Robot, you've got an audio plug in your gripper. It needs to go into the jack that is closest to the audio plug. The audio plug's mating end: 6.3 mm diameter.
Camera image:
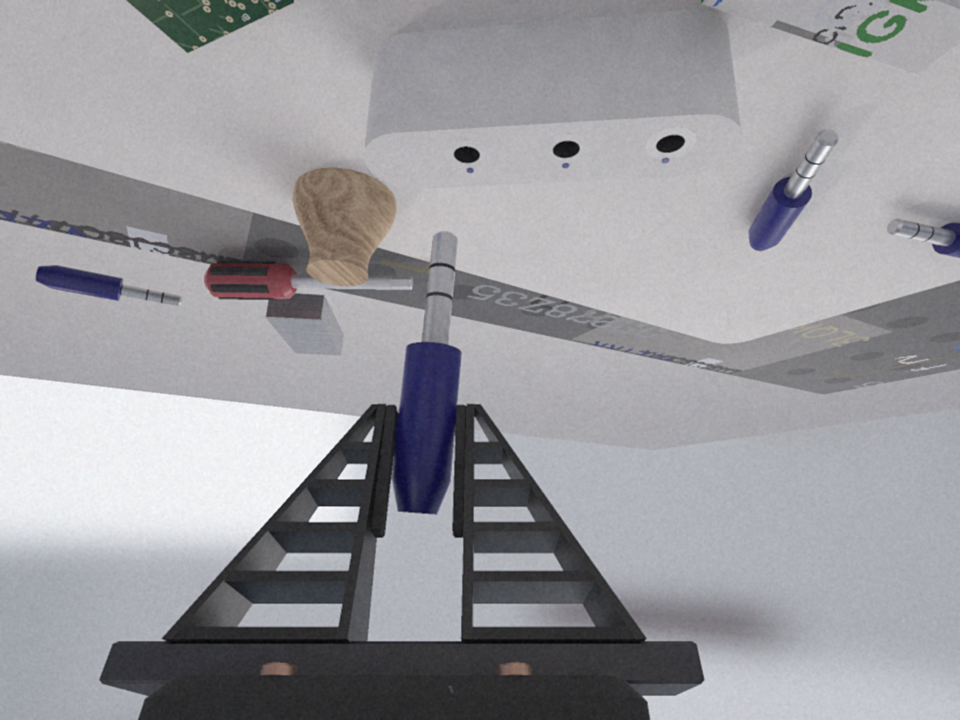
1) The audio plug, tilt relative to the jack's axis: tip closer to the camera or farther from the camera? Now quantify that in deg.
1° closer
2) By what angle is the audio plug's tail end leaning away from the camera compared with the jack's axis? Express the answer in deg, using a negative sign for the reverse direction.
+1
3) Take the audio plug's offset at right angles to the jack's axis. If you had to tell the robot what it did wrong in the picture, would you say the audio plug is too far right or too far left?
I'd say it's too far left.
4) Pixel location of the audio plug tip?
[445, 235]
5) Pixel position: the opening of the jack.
[466, 154]
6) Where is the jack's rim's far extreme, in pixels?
[466, 163]
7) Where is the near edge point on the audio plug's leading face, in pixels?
[445, 230]
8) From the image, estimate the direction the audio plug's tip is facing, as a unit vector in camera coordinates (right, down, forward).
[0.07, -0.96, 0.27]
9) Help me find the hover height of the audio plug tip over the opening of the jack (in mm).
24.3
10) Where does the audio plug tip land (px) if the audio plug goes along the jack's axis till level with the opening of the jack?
[450, 152]
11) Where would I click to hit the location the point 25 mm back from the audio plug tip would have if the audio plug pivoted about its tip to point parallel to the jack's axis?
[440, 330]
